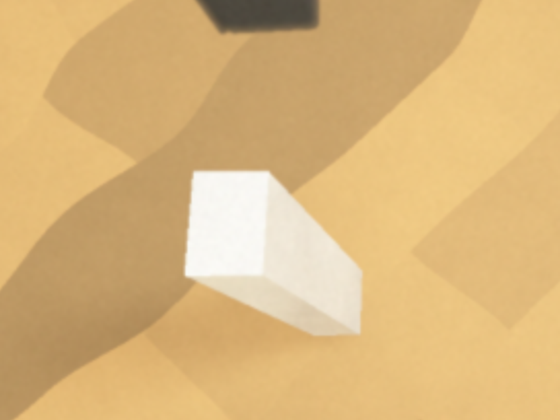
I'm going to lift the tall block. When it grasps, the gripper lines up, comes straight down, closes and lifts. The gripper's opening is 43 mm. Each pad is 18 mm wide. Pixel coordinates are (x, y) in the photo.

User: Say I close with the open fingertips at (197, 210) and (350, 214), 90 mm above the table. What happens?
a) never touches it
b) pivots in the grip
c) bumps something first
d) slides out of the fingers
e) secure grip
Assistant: e
